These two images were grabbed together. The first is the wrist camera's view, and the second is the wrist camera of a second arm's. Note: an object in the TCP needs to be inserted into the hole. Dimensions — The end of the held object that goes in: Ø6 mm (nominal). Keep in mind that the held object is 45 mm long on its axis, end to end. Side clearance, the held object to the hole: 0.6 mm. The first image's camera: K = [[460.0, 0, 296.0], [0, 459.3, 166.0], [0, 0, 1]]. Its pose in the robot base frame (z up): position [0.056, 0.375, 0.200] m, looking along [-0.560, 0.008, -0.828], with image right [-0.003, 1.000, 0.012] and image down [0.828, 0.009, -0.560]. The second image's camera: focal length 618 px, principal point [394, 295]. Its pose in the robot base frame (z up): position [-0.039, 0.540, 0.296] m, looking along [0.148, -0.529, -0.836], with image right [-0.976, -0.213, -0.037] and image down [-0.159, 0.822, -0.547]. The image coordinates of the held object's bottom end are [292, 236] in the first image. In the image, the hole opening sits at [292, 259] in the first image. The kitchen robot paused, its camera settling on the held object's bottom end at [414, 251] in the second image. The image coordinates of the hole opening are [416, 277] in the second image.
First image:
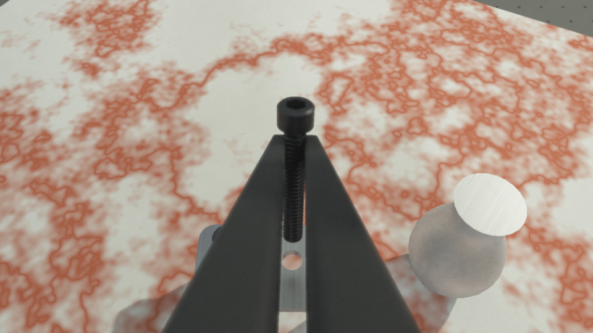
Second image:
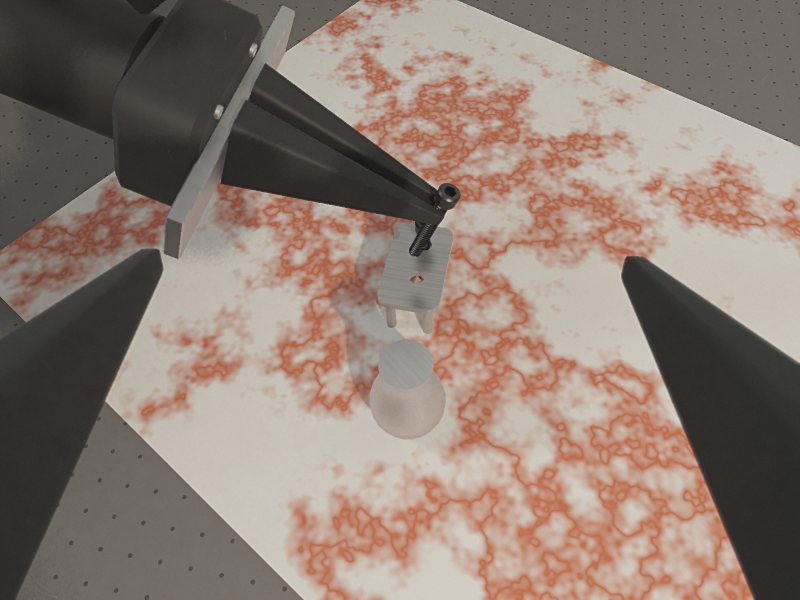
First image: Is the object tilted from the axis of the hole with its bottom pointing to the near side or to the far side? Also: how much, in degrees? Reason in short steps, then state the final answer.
Bottom at [292, 236]
30 mm back along its center line: [294, 155]
If it were straight, that would be at [293, 183]
The difference has a component of 31.6 px to the far side
At about 3.27 px/mm, that's 31.6 / 3.27 = 9.7 mm
Its back end leans asin(9.7 / 30) = 19° that way, so its bottom points to the near side
Answer: 19 degrees to the near side
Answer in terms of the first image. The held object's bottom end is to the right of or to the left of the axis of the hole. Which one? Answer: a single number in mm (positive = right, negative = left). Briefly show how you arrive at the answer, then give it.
Bottom at [292, 236], hole at [292, 259]
Gap along the axis ≈ 20.0 mm
Pushed straight in, it lands at [292, 262]
Its miss has a component of 0.4 px right
Scale that way ≈ 2.96 px/mm
Offset = 0.4 / 2.96 = 0.1 mm
Answer: 0.1
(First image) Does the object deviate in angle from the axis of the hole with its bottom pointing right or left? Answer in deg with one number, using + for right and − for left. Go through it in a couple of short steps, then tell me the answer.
Bottom at [292, 236]
30 mm back along its center line: [294, 155]
If it were straight, that would be at [293, 183]
The difference has a component of 1.1 px right
At about 3.93 px/mm, that's 1.1 / 3.93 = 0.3 mm
Its back end leans asin(0.3 / 30) = 1° that way, so its bottom points left
Answer: -1
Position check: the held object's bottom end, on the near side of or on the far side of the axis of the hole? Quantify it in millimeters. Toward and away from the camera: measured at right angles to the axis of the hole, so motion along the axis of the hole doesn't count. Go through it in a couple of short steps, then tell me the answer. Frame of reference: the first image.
The first image: bottom at [292, 236], hole at [292, 259]
The second image: bottom at [414, 251], hole at [416, 277]
Let g be the gap along the axis, d the offset away from the first image's camera, and s the offset to the right in the first image
s ≈ 0.1 mm
In the first image it looks 7.0 mm out along the axis: 0.38 g + 0.92 d = 7.0
In the second image it looks 11.5 mm out along the axis: 0.57 g - 0.17 d - 0.8 s = 11.5
Solving: g = 20.1 mm, d = -0.7 mm
Answer: 0.7 mm to the near side
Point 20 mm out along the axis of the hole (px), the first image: [292, 234]
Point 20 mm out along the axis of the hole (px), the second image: [416, 251]
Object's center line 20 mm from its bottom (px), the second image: [429, 227]
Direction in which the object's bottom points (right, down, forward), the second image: [-0.28, 0.46, 0.84]
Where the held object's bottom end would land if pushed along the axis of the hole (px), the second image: [415, 277]
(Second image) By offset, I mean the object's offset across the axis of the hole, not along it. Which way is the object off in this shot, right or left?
It's off to the left.
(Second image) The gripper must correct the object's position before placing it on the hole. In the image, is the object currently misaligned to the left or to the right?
To the left
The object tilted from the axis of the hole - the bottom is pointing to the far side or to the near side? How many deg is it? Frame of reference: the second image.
5 degrees to the far side
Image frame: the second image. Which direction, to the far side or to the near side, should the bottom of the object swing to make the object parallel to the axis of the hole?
Near side
